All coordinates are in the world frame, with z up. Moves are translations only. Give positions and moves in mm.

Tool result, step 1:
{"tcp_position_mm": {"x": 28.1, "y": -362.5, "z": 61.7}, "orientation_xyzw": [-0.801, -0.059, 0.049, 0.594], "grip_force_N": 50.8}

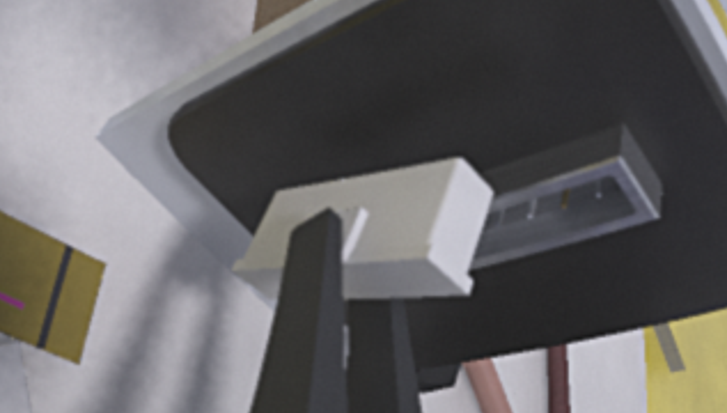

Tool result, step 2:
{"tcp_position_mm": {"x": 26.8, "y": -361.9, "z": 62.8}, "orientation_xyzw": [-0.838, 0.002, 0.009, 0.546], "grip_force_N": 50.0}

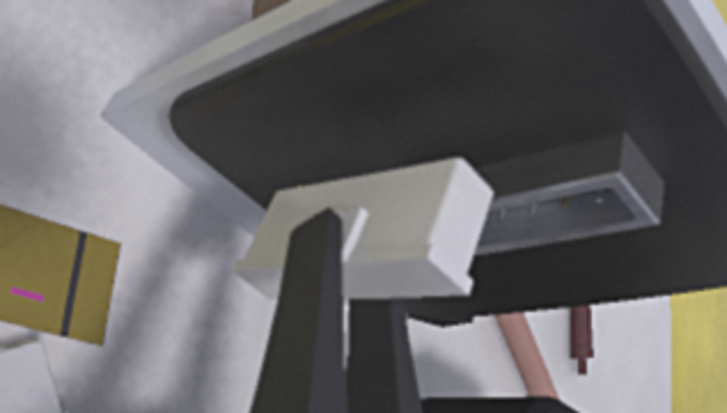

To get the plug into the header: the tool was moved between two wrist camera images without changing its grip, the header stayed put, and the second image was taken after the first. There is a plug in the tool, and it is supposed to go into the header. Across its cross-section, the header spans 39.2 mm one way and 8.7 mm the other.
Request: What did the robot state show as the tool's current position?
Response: {"x": 26.8, "y": -361.9, "z": 62.8}
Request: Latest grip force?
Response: 50.0 N
